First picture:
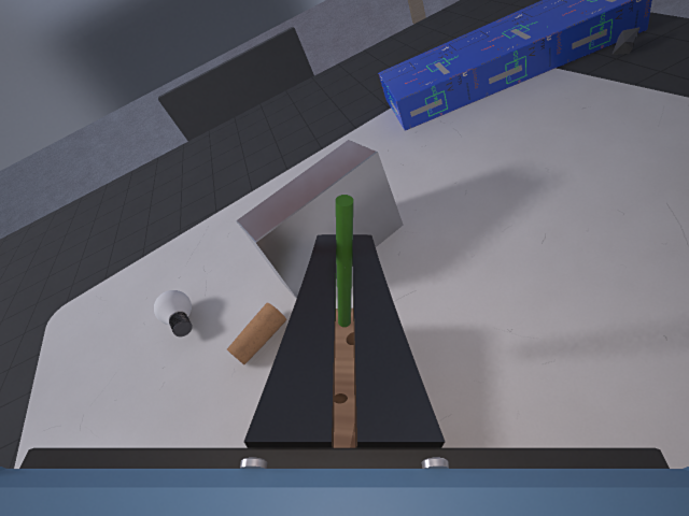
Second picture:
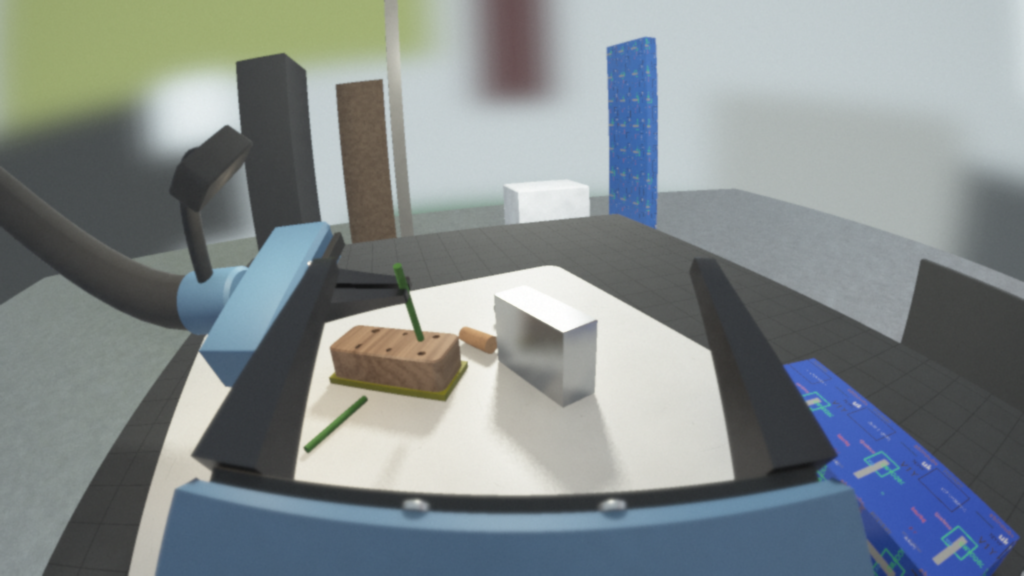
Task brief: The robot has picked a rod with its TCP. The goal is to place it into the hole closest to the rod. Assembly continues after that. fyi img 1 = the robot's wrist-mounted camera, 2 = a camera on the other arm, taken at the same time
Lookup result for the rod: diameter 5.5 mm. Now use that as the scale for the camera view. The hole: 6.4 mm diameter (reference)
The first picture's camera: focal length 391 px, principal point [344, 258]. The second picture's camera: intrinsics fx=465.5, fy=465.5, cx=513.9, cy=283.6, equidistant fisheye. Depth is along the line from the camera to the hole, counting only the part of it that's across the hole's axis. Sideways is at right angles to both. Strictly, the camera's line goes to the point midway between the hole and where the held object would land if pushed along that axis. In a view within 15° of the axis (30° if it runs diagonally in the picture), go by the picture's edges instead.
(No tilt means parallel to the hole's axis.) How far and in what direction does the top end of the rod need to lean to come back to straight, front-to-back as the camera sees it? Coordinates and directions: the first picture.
12° away from the camera
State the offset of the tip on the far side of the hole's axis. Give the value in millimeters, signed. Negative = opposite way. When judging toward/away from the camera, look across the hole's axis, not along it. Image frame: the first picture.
0.8
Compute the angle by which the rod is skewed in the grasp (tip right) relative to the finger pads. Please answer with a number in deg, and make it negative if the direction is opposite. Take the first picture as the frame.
0
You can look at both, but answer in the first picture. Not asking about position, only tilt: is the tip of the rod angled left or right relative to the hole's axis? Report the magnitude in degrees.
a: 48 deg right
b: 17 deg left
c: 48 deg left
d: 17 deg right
b
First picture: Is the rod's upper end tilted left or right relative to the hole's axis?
Right
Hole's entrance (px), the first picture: [352, 338]
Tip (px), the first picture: [344, 321]
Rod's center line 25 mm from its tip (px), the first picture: [344, 285]
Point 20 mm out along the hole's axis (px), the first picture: [336, 313]
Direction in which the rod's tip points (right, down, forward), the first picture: [0.00, 0.67, 0.74]
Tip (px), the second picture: [420, 339]
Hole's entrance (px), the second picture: [421, 353]
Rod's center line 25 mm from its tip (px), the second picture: [412, 313]
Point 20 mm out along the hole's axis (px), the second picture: [417, 328]
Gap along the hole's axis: 11.7 mm
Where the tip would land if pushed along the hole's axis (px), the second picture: [423, 353]
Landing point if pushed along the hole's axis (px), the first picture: [353, 336]
